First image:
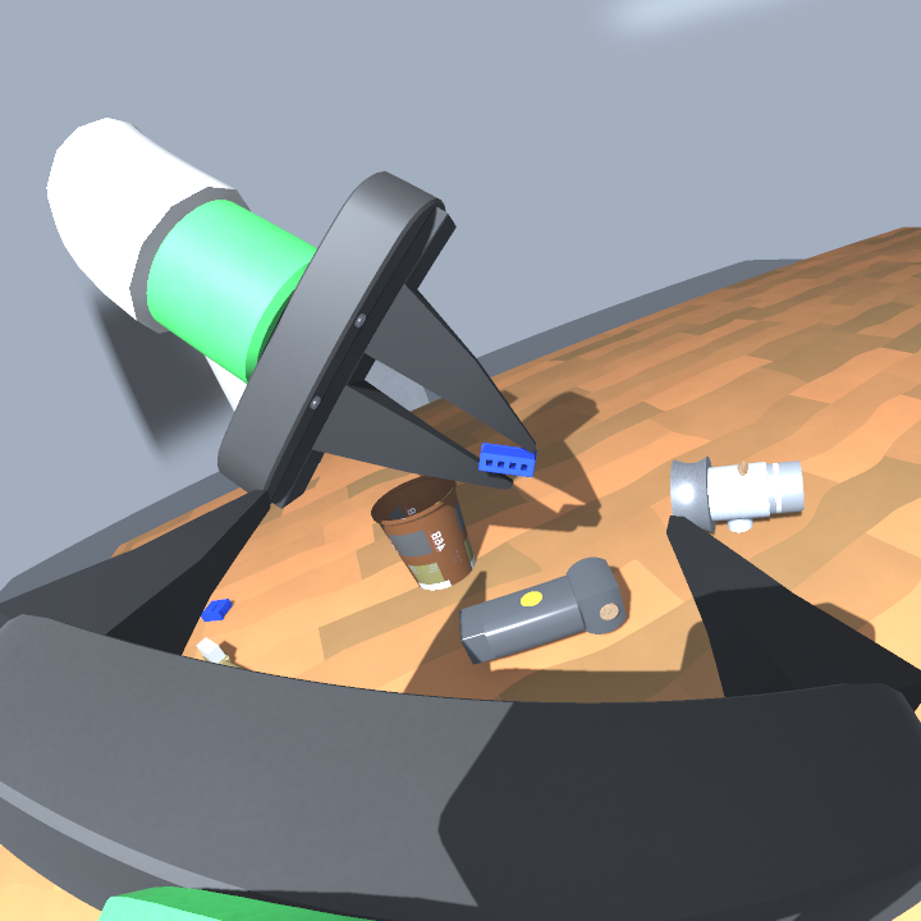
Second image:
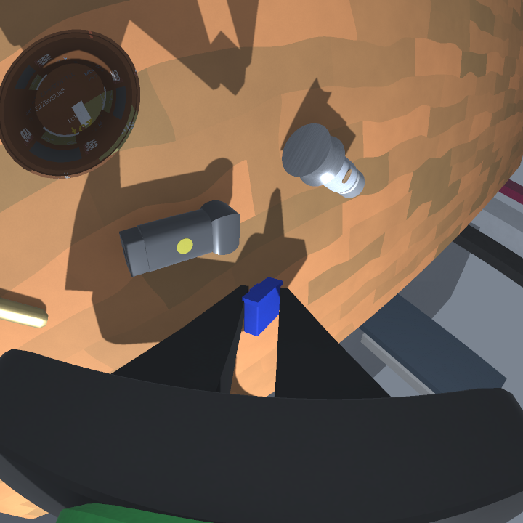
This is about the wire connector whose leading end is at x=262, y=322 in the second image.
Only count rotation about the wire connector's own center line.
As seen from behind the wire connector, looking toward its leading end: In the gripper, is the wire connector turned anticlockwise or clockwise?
clockwise
